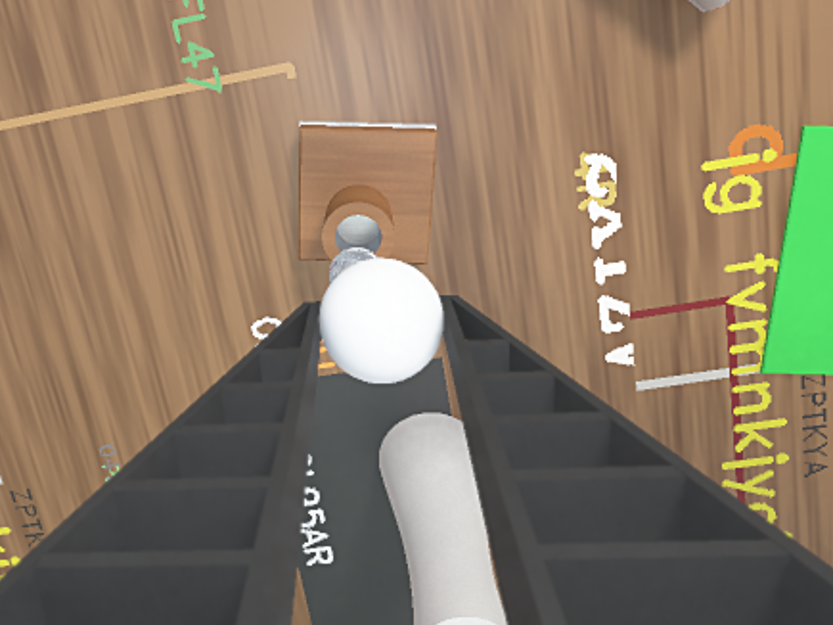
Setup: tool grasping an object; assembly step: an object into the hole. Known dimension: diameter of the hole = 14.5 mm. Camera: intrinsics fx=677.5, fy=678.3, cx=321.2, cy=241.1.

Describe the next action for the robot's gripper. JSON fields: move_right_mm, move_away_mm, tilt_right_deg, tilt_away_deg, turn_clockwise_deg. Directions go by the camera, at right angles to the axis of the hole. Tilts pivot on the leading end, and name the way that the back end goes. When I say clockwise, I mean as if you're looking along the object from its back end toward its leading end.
{"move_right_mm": 0.5, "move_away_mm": 4.2, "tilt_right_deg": -11, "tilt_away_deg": 2, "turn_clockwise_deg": 0}
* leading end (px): [355, 272]
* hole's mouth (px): [358, 237]
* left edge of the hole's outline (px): [334, 236]
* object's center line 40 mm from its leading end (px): [391, 340]
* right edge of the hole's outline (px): [381, 238]
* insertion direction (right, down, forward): [0.06, -0.32, 0.95]
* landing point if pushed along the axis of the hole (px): [357, 224]
